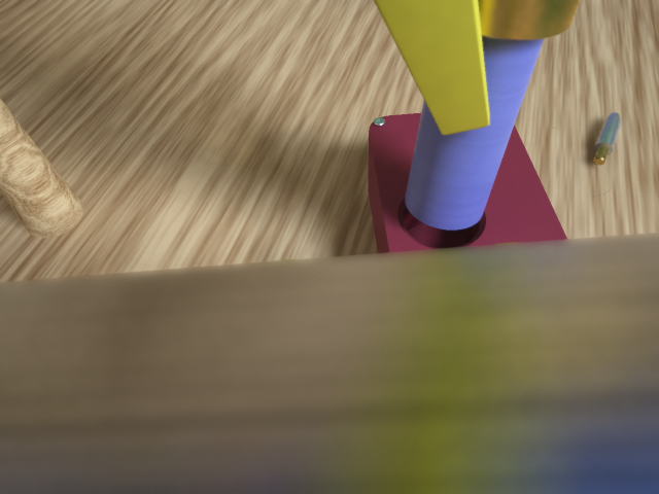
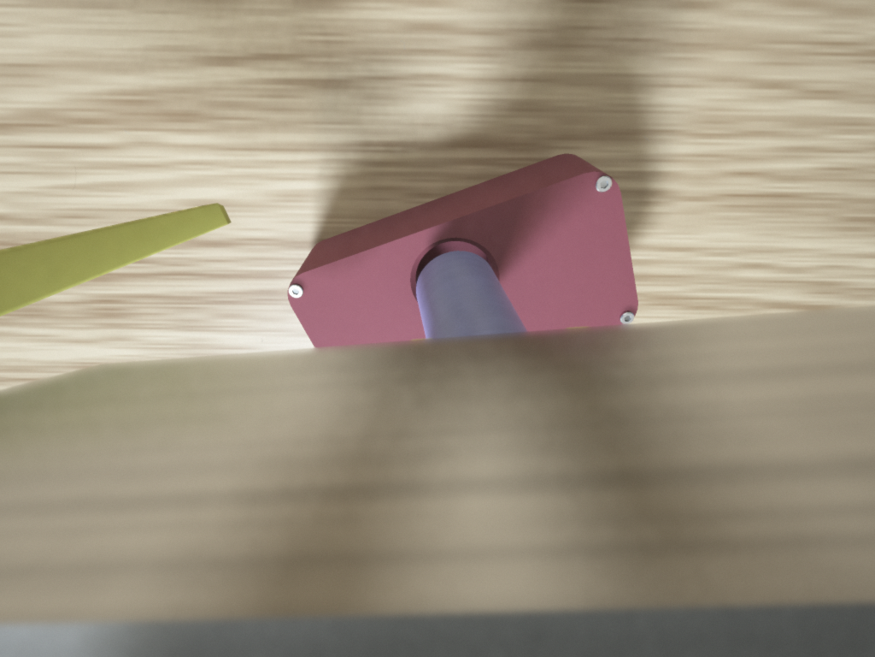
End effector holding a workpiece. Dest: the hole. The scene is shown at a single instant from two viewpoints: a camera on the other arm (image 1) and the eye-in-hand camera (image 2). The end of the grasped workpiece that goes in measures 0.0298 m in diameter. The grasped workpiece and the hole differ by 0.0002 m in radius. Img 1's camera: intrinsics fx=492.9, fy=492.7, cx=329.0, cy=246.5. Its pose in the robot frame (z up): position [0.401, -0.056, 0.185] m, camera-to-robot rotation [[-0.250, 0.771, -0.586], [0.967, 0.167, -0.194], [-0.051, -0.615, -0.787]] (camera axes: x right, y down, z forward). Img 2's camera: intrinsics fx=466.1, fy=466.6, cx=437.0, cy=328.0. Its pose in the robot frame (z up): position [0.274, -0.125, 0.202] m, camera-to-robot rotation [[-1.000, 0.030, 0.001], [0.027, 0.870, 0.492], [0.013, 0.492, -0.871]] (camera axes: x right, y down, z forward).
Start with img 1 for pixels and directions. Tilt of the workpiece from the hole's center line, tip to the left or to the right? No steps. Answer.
Left

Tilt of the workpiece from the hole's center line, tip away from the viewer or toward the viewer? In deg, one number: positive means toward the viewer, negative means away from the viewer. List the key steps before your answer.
If it were straight, the workpiece would be seen about 44° from end-on
It's seen about 51° from end-on
Its back end leans 51 - 44 = 7° away from the viewer, so its tip points toward the viewer
Answer: 7

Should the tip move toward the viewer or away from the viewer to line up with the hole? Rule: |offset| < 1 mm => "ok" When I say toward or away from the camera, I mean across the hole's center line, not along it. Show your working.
Img 1: tip at (443, 203), hole at (441, 215)
Img 2: tip at (456, 288), hole at (454, 280)
Let g be the gap along the axis, d the offset away from img 1's camera, and s the offset to the right in img 1
s ≈ 0.0 mm
In img 1 it looks 4.8 mm out along the axis: 0.67 g + 0.74 d = 4.8
In img 2 it looks 0.1 mm across the axis (right is positive): 0.99 d - 0.12 s = 0.1
Solving: g = 7.1 mm, d = 0.1 mm
Answer: ok

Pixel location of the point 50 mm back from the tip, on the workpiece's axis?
(477, 80)

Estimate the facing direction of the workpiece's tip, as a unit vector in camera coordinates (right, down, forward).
[-0.04, 0.70, 0.71]

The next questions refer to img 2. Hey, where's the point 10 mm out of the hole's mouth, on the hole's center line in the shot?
(456, 291)

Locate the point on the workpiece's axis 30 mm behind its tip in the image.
(473, 332)

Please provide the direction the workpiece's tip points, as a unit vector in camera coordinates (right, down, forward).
[-0.15, -0.53, 0.83]

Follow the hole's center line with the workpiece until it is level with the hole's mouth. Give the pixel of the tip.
(455, 280)

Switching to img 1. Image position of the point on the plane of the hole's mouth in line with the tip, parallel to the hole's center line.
(441, 215)

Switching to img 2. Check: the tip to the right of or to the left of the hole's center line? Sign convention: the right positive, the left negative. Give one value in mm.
0.1

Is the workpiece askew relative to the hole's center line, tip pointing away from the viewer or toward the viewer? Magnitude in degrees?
Toward, 4°

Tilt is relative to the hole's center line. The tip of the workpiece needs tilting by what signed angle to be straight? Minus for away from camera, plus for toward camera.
-4°
